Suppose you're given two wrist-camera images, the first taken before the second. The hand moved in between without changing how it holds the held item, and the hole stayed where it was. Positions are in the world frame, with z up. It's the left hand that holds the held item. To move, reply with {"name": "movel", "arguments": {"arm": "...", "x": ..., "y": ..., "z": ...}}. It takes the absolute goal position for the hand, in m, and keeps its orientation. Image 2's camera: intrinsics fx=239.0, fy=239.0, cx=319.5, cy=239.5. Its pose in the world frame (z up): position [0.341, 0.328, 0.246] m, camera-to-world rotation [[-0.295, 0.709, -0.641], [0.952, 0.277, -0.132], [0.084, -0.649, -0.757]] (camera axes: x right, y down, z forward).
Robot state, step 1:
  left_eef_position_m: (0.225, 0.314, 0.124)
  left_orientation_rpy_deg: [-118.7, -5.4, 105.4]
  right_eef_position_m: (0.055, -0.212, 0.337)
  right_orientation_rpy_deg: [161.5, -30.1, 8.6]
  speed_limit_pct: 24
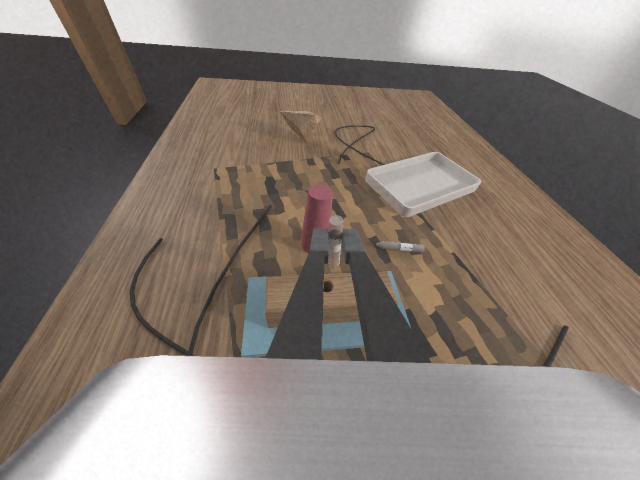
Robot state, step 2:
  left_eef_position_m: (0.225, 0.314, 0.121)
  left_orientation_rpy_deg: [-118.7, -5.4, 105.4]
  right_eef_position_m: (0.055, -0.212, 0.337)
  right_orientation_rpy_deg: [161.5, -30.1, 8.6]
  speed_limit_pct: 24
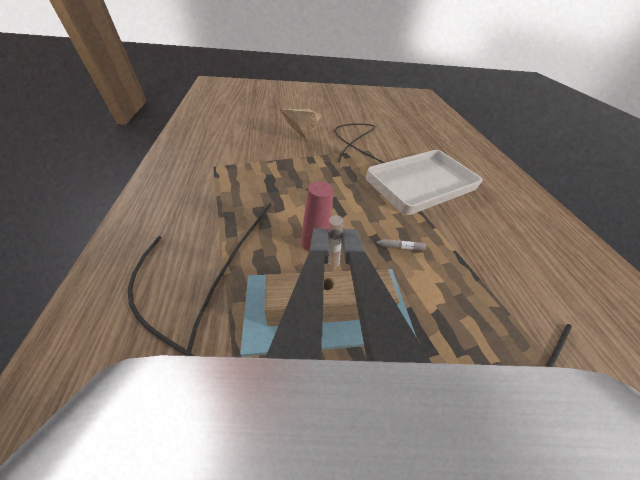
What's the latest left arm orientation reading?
[-118.7, -5.4, 105.4]
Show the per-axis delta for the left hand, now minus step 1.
(0.000, 0.000, -0.003)
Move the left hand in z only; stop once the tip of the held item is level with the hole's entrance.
{"name": "movel", "arguments": {"arm": "left", "x": 0.225, "y": 0.314, "z": 0.112}}
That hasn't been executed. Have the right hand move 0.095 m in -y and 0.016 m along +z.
{"name": "movel", "arguments": {"arm": "right", "x": 0.055, "y": -0.307, "z": 0.353}}
